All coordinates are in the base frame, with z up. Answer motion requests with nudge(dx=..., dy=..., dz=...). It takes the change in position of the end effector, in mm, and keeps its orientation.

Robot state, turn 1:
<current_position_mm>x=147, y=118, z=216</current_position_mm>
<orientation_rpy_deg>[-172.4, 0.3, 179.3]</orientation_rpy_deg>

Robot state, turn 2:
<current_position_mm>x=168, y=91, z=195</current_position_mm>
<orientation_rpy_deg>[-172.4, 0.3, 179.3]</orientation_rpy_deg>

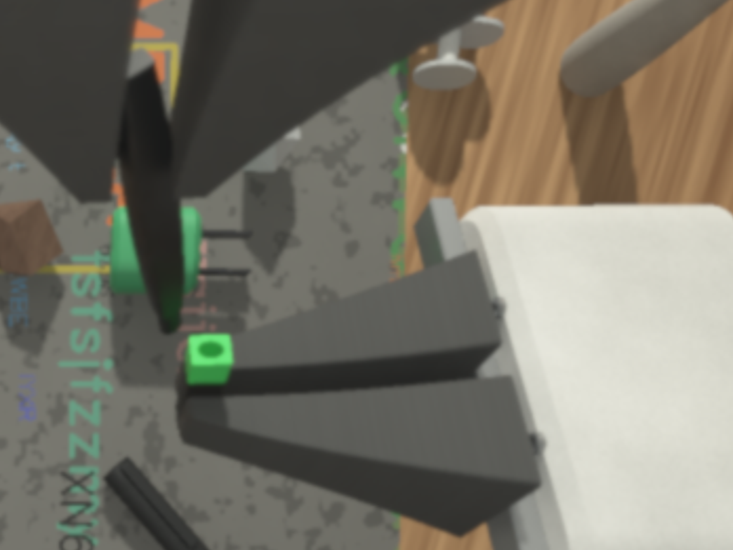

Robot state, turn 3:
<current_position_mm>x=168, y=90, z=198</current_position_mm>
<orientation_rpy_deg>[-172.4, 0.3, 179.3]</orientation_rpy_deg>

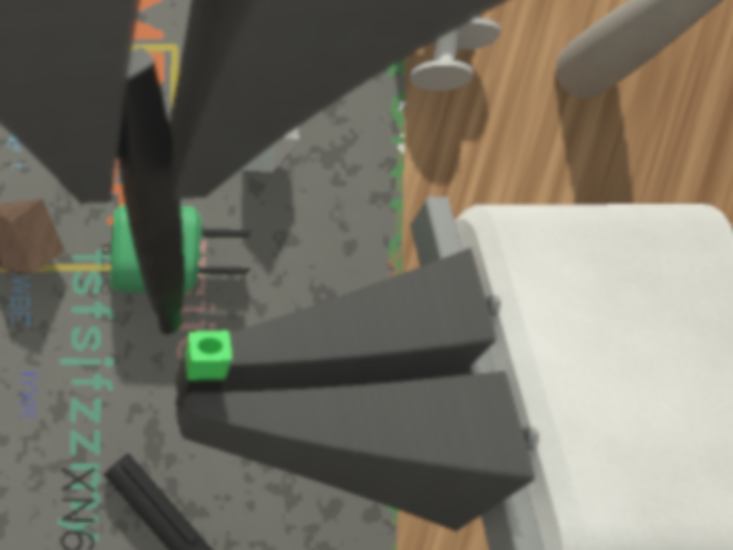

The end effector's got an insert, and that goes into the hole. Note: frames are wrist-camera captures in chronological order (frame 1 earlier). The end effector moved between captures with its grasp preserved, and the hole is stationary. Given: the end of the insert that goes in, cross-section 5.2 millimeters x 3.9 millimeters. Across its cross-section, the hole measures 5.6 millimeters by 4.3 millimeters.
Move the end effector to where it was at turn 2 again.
nudge(dx=0, dy=1, dz=-3)
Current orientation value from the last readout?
[-172.4, 0.3, 179.3]
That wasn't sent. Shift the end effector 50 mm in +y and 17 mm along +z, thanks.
nudge(dx=0, dy=50, dz=17)
